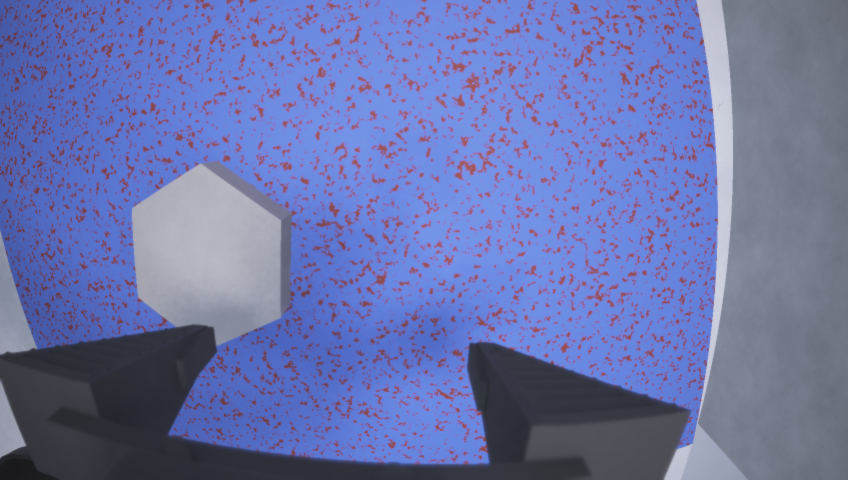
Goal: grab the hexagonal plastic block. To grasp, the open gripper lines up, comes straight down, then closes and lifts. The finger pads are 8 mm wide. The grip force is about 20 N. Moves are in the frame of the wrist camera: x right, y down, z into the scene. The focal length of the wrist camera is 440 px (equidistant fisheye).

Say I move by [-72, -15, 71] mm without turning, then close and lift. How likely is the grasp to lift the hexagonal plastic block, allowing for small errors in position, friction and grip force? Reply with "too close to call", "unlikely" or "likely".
unlikely
